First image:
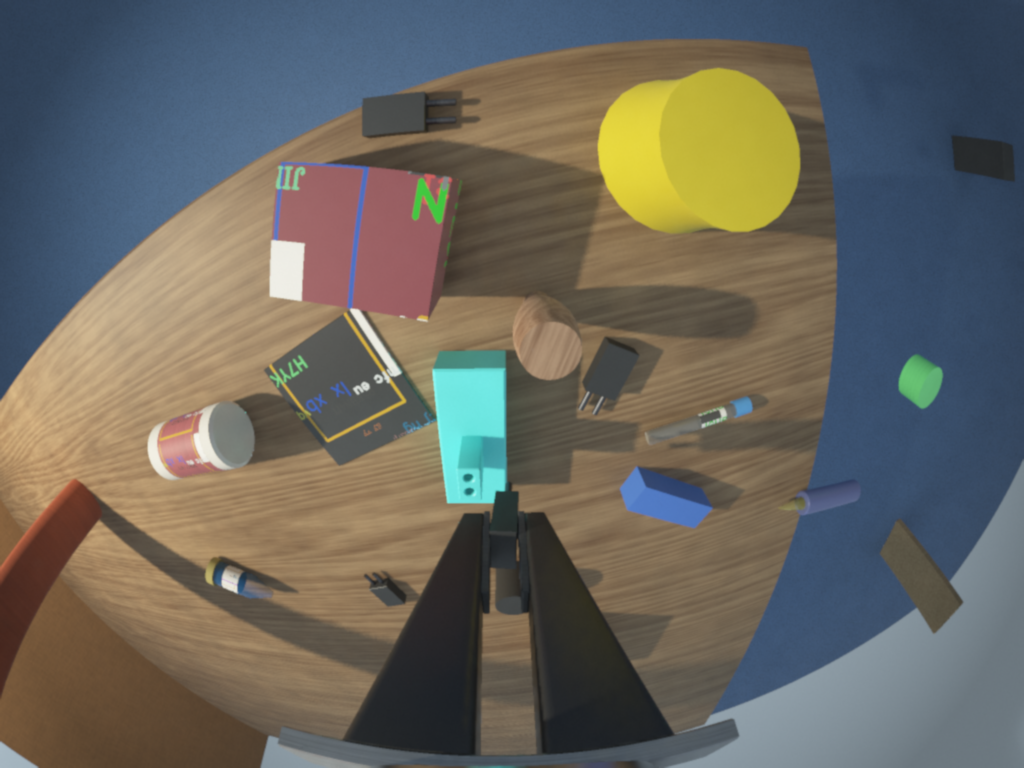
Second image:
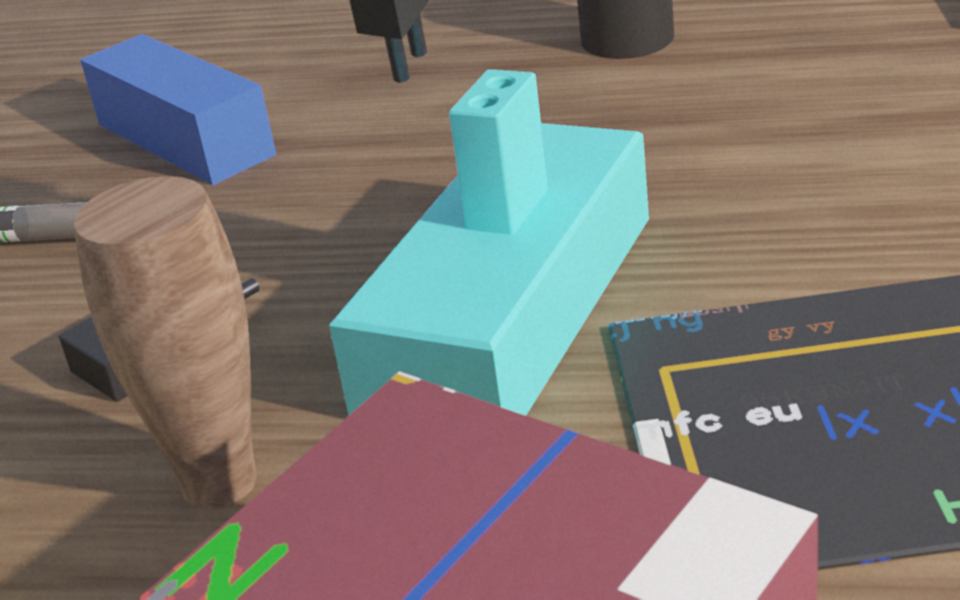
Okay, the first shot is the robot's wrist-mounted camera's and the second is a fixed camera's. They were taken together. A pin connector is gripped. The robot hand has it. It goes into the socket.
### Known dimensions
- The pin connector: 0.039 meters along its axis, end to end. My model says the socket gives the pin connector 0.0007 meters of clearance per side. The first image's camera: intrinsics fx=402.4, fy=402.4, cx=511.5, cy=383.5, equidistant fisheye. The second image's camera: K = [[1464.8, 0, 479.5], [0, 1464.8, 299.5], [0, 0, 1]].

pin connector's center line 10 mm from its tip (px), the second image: (401, 19)
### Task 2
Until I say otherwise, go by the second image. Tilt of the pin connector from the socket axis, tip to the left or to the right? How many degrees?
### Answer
2° right
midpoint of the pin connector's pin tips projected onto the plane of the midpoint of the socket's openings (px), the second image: (413, 82)
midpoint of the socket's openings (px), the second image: (492, 91)
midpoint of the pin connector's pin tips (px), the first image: (508, 492)
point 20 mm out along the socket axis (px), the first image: (466, 518)
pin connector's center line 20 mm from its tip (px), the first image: (506, 520)
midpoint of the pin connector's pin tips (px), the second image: (410, 64)
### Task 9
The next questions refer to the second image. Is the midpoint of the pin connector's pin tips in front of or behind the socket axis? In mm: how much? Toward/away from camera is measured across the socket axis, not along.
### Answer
8.9 mm behind
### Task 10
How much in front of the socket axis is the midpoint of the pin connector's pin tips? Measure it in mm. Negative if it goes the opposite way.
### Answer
-8.9
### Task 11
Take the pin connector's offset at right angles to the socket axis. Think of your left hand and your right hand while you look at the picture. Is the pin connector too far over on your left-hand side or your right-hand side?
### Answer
It's too far over on the left-hand side.
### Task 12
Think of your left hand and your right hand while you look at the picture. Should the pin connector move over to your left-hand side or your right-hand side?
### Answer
It should move over to the right-hand side.
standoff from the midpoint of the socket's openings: 3.6 mm
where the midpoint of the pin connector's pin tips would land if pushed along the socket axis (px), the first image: (508, 487)
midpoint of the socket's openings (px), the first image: (469, 485)
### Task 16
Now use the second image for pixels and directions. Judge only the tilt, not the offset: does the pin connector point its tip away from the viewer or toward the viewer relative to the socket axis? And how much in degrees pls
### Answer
11° away
